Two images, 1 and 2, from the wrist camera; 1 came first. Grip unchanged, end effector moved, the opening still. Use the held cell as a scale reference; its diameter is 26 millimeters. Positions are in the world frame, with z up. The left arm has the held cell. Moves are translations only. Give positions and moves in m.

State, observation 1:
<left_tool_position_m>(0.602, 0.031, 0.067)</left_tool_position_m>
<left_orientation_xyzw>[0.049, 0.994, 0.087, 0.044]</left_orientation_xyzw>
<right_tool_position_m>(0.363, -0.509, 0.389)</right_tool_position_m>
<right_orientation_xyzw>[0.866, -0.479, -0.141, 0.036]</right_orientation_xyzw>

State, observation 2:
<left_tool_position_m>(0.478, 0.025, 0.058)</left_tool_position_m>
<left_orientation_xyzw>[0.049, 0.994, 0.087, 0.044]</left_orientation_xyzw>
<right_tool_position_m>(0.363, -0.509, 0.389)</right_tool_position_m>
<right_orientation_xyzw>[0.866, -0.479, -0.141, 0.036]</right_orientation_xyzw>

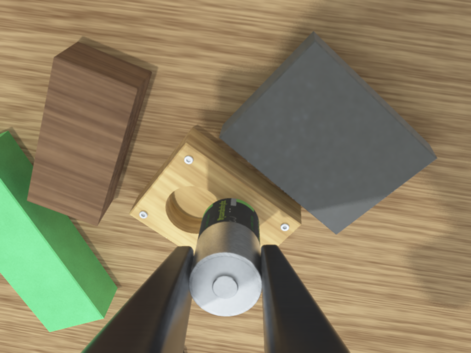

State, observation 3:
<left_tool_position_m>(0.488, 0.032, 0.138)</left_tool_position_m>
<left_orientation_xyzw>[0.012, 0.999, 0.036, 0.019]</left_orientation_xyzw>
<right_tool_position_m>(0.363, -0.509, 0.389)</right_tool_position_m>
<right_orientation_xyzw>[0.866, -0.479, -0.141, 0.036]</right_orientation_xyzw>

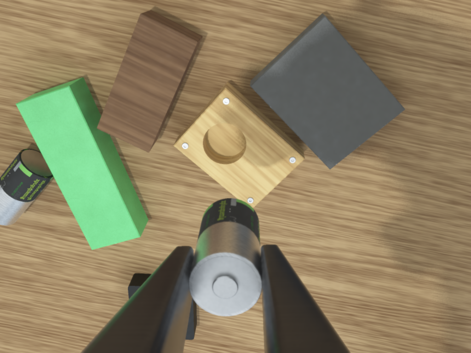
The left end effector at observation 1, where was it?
(0.602, 0.031, 0.067)
